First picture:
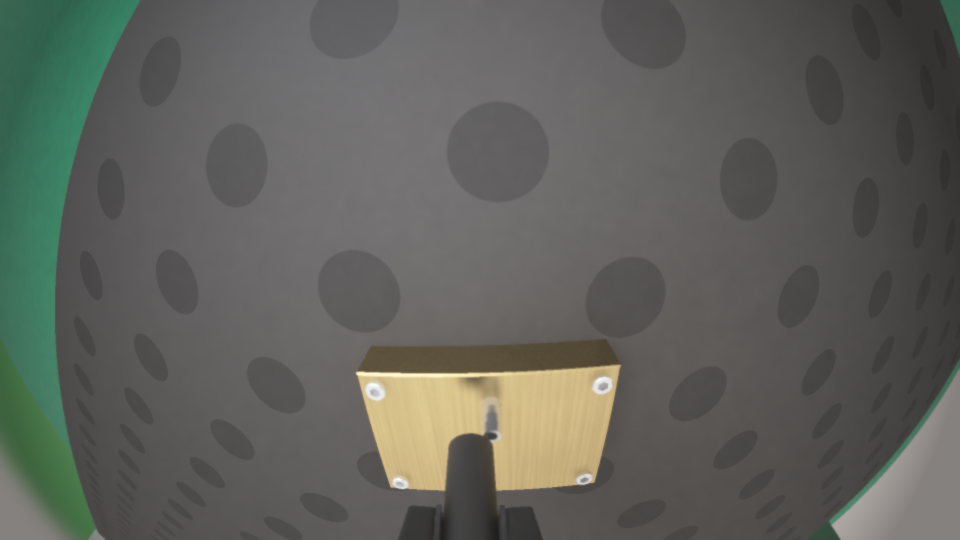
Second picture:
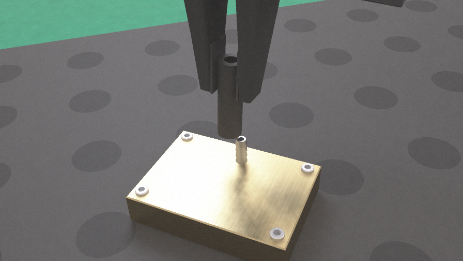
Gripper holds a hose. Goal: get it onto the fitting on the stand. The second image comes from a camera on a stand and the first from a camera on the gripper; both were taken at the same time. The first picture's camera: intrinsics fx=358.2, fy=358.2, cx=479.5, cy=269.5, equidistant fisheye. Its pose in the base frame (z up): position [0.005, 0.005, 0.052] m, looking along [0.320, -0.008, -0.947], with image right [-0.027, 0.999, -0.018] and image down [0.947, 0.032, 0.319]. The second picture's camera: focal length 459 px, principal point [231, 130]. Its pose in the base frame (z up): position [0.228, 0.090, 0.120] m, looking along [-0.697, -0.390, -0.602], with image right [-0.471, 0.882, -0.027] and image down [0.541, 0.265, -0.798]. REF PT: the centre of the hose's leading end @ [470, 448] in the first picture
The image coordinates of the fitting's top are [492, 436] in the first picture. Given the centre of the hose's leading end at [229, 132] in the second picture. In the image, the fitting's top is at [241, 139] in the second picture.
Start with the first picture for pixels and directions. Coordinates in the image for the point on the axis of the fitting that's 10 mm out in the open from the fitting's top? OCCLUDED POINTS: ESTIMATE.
[492, 464]
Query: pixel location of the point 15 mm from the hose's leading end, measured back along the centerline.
[470, 492]
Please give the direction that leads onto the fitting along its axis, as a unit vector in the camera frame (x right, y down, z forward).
[0.02, -0.32, 0.95]
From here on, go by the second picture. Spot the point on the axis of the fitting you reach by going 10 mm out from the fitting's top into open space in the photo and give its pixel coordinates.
[240, 122]
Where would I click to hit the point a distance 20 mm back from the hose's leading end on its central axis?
[230, 96]
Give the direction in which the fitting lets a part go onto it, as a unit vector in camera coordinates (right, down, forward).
[0.03, 0.80, 0.60]
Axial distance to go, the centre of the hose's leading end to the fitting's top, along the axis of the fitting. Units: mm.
3.2 mm
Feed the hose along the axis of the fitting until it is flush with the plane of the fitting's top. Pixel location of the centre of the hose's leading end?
[229, 137]
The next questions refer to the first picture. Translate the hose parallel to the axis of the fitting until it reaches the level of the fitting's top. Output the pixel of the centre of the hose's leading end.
[471, 439]
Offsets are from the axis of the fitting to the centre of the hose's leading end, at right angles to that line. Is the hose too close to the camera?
No.
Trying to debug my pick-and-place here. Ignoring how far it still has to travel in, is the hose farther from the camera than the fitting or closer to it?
Farther
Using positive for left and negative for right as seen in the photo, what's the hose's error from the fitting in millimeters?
+5.5 mm
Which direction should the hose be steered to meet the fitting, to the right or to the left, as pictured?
It should be steered to the right.
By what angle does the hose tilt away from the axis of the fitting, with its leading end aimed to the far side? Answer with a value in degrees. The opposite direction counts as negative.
+2
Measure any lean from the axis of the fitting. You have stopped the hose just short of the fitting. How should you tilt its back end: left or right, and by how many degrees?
Left, 2°
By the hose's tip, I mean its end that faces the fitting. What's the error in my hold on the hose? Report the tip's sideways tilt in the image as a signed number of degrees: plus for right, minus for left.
-2°
